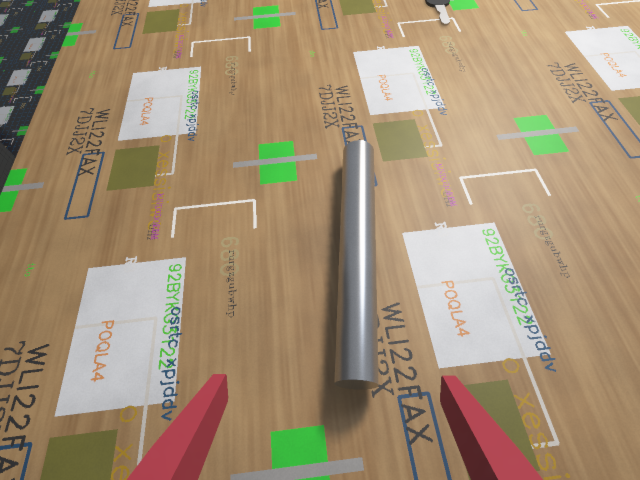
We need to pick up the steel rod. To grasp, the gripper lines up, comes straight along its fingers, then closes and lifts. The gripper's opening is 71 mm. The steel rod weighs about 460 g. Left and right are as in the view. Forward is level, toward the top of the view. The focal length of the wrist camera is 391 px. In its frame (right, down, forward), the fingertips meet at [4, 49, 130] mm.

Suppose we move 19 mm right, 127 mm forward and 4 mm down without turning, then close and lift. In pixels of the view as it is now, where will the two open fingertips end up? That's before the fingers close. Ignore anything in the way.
[296, 130] and [434, 128]

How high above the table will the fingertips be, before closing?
71 mm

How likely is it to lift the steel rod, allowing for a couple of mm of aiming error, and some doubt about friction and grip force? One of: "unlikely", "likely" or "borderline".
unlikely

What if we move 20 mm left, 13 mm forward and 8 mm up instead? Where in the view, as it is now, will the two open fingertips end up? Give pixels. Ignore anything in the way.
[168, 340] and [378, 340]

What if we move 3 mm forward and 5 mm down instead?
[232, 379] and [435, 380]

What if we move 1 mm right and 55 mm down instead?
[257, 412] and [414, 413]

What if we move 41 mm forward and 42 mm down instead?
[258, 316] and [405, 316]
